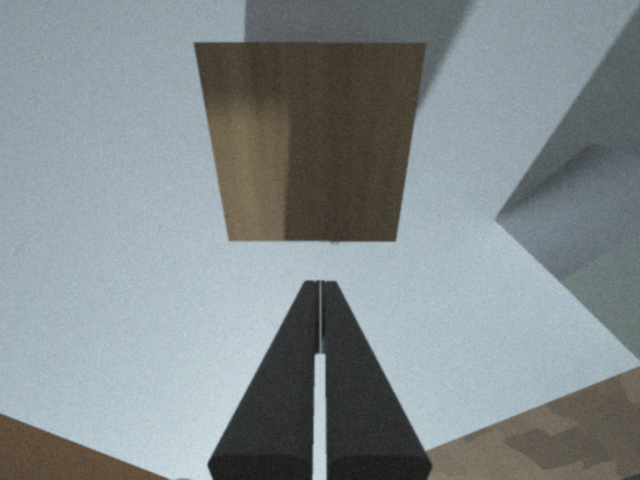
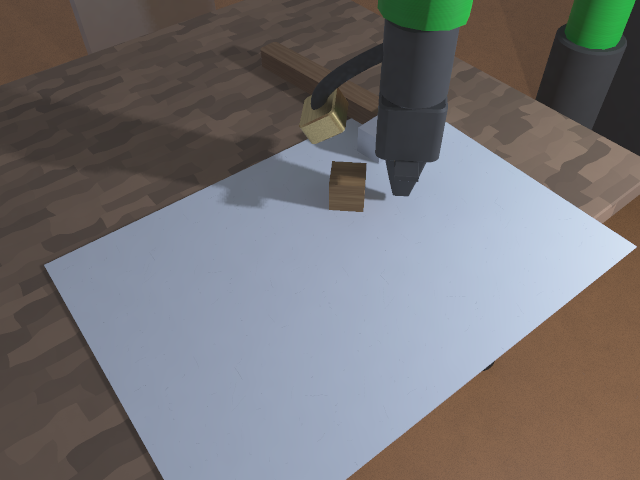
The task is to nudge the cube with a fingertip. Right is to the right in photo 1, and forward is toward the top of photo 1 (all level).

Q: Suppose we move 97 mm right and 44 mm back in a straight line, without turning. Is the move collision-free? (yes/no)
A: yes
